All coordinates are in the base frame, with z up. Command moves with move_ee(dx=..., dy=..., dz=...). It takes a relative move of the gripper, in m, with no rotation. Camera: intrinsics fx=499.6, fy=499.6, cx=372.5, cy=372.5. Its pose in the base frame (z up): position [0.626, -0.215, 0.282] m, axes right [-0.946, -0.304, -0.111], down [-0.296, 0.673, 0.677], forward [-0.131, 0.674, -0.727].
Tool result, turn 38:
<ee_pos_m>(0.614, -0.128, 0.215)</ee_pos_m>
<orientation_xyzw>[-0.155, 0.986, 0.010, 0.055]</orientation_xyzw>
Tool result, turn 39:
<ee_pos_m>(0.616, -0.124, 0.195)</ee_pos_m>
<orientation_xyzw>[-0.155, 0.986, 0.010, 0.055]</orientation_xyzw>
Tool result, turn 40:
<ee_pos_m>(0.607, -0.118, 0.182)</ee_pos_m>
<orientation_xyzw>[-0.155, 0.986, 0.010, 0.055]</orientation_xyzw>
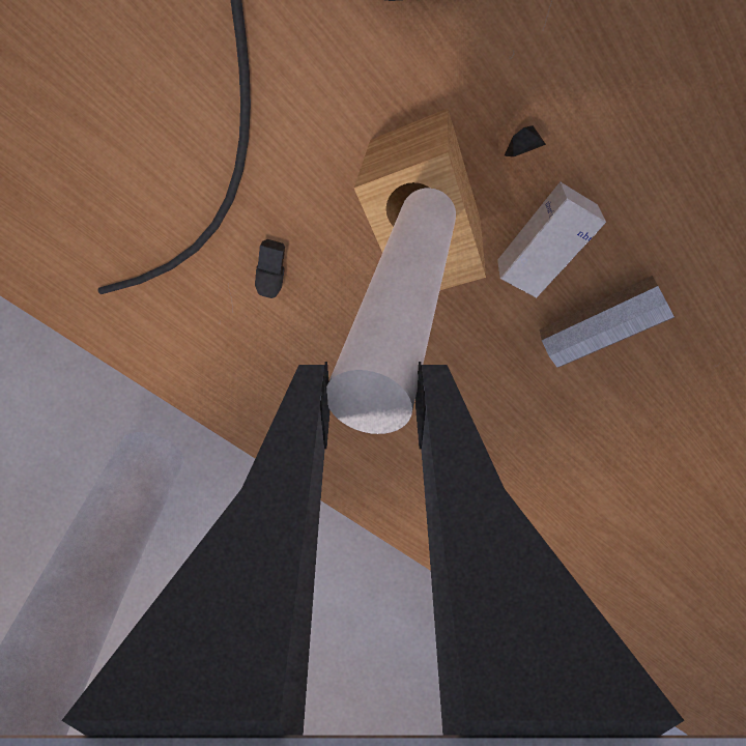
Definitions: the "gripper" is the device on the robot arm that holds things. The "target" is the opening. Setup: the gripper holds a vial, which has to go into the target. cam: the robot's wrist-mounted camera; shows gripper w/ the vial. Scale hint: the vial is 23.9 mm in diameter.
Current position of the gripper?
(0.607, -0.118, 0.182)

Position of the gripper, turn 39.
(0.616, -0.124, 0.195)
